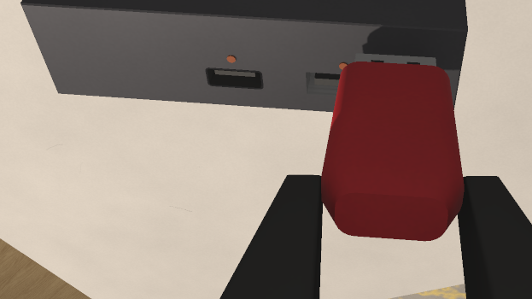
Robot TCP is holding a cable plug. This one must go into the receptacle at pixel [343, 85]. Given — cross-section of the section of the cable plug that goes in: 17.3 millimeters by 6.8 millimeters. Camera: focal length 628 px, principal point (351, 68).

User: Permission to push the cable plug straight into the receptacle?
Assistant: No. Swing the cable plug's rear end 14° farther from the camera, pivoting on its tip. Shift the cable plug 11.2 mm left and 9.6 mm farther from the camera. Then push it straight in.
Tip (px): (394, 68)
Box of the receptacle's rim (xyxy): [305, 72, 381, 99]
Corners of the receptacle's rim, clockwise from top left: (305, 72), (381, 77), (380, 99), (306, 94)
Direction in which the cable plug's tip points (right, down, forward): [0.07, -0.46, 0.88]
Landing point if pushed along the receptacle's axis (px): (395, 59)
